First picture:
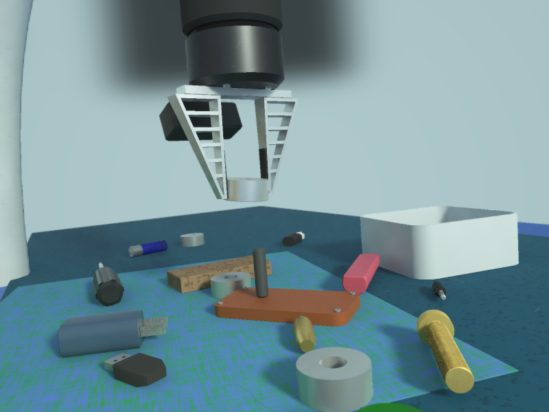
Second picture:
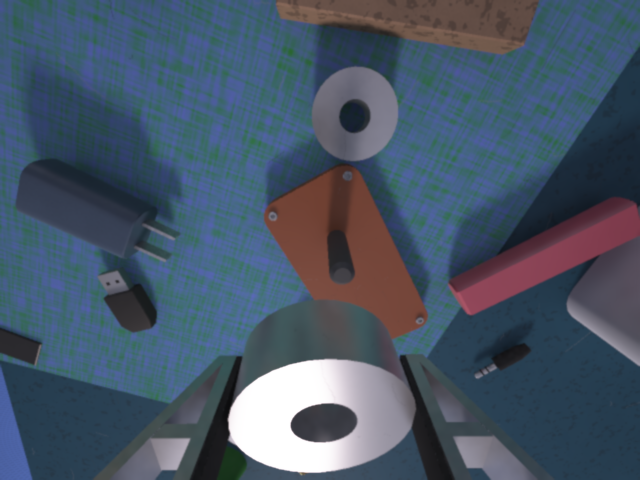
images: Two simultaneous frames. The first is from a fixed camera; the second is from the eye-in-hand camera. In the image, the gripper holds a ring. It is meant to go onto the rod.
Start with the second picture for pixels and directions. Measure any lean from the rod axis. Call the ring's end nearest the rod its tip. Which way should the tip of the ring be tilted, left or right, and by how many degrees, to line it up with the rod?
Right, 3 degrees
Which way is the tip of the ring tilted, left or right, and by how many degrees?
Left, 3 degrees
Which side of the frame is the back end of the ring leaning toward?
Right
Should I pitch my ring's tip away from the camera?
Yes.
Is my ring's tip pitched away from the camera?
No.
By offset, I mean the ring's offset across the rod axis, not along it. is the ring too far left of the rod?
yes
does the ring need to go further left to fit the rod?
no
